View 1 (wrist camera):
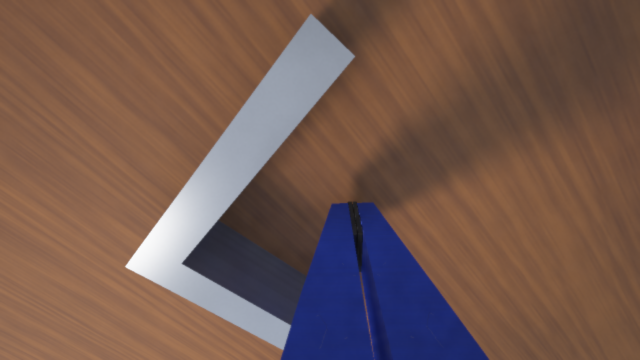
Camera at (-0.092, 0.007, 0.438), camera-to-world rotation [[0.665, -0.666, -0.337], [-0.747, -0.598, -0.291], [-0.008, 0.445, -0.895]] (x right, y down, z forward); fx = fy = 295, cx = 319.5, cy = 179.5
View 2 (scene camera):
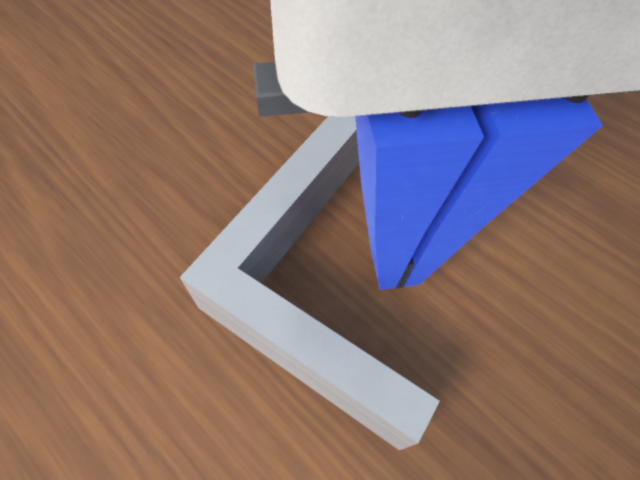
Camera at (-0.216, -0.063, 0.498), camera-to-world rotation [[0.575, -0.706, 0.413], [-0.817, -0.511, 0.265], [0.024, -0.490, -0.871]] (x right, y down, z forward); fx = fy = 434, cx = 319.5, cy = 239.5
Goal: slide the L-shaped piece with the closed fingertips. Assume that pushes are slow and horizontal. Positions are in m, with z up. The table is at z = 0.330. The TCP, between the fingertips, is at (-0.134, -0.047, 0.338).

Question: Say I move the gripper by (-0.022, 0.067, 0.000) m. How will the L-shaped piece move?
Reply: It slides, and turns counterclockwise by about 25° (seen from above).

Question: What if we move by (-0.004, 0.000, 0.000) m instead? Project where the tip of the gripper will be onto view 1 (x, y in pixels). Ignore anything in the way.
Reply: (345, 224)

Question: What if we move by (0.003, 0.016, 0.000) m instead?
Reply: (328, 190)

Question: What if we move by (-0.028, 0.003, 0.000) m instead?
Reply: (301, 256)

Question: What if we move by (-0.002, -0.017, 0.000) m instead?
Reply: (376, 245)
